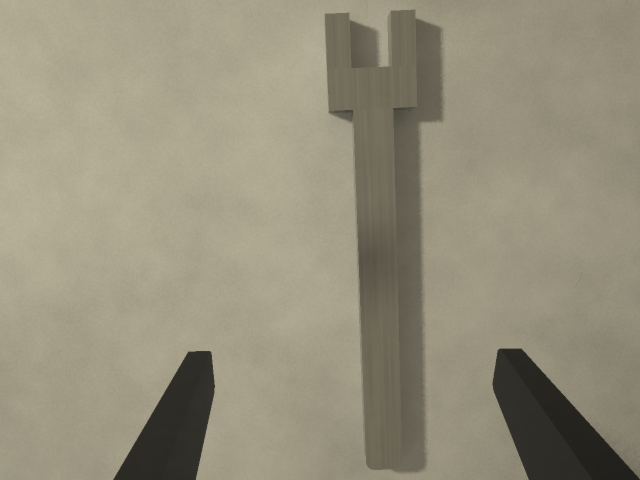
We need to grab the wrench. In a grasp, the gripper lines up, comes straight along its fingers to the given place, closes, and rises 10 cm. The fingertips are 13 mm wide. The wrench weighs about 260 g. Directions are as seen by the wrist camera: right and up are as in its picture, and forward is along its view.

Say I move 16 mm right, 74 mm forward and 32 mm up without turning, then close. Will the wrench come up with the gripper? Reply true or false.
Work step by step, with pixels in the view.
Open fingertips: (292, 241) and (473, 240)
Their height above the table: 18 mm
Way in: clear.
Between the pads: nothing. They close 7 mm short of it.
Answer: false
